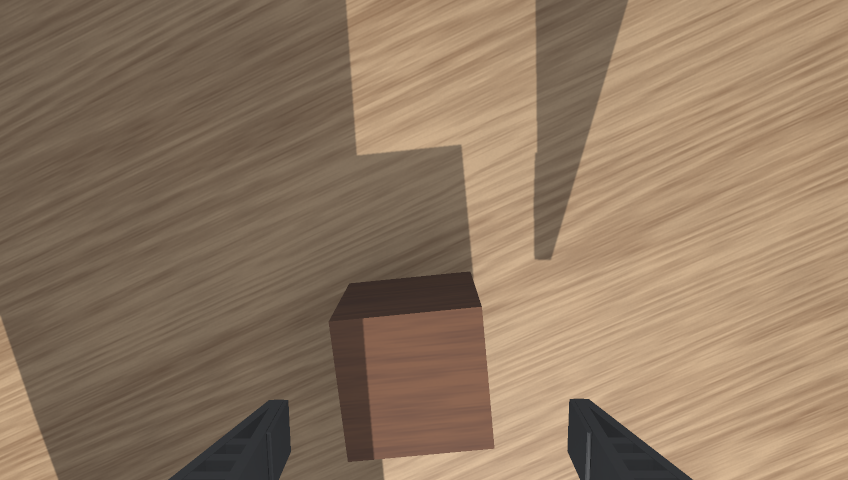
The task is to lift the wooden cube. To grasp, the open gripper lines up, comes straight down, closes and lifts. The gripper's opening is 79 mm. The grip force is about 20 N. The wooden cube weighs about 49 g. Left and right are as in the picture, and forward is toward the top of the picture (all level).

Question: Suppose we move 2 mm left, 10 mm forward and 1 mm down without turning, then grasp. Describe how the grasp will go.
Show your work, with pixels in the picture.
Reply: Open fingertips: [281, 391] and [560, 391]
Their height above the table: 46 mm
Way in: clear.
Between the pads: nothing. They close 3 mm short of it.
Answer: The fingers miss it, and close on air.
